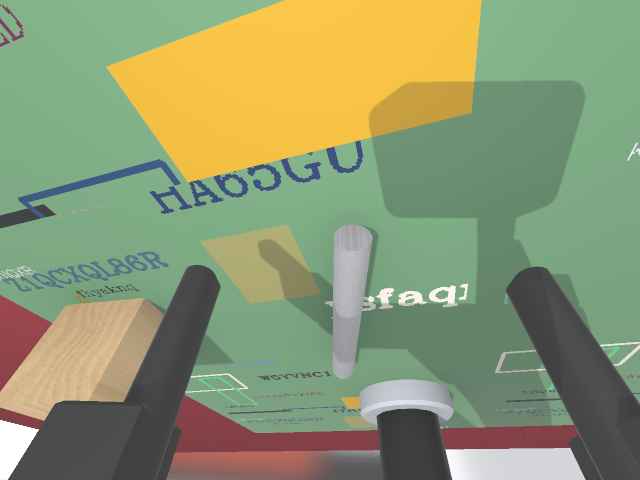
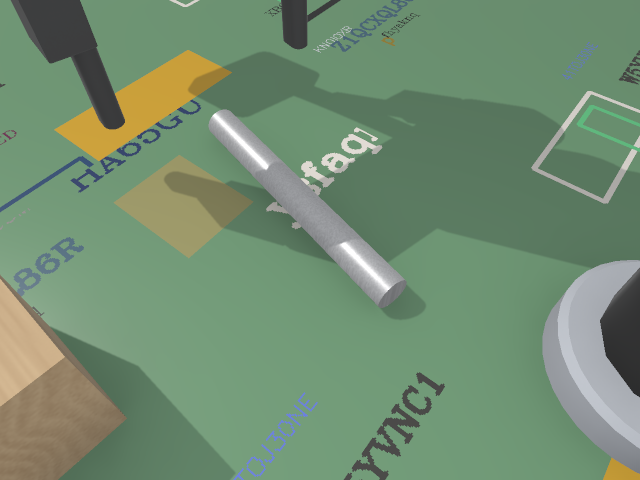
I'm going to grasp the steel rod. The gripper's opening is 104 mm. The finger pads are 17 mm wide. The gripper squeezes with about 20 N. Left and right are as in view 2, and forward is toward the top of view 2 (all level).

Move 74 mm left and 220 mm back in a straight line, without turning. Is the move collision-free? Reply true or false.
false
